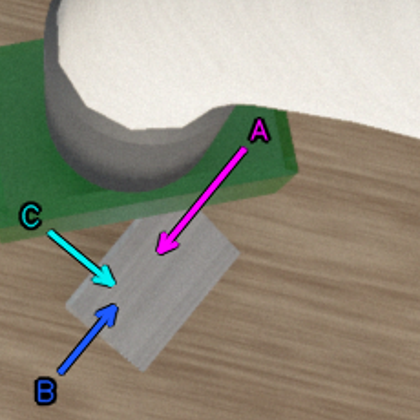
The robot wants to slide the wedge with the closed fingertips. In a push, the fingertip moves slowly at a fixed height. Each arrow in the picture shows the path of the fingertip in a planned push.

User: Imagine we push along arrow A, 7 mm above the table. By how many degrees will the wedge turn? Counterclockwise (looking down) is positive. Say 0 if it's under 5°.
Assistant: 0
